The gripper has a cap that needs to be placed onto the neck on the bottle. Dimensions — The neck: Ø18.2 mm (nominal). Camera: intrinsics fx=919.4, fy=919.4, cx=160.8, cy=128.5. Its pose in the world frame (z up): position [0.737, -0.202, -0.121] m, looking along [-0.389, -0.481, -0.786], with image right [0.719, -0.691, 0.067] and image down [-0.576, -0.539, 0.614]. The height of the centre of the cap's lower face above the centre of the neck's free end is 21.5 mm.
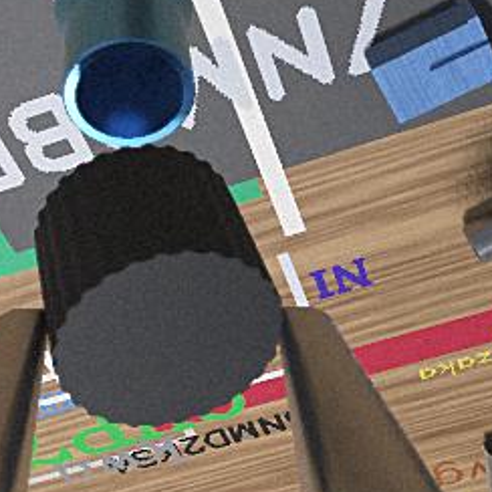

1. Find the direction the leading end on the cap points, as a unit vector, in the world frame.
[-0.17, 0.03, -0.98]
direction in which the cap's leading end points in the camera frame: [-0.21, -0.52, 0.83]
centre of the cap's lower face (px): [136, 229]

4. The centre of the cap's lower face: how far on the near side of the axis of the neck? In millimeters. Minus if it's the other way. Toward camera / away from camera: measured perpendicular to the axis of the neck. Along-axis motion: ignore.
-4.2

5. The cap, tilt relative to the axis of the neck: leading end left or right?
left
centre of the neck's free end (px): [129, 96]
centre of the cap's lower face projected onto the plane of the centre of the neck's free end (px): [129, 120]

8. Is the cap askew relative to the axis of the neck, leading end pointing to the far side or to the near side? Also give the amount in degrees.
6 degrees to the far side

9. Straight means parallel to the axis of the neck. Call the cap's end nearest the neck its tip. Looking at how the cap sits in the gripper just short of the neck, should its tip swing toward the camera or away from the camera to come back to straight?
Its tip should swing 6° toward the camera.
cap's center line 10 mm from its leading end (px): [152, 284]

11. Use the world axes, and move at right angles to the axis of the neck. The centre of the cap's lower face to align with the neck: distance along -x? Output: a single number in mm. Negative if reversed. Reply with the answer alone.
-3.1
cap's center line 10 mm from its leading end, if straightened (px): [140, 292]

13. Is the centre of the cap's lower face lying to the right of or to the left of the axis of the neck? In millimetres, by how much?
0.3 mm left

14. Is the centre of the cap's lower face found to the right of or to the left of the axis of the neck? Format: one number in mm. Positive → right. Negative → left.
-0.3

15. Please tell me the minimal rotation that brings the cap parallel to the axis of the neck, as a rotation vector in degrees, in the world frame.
[-2, -10, 0]
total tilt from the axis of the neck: 10 degrees
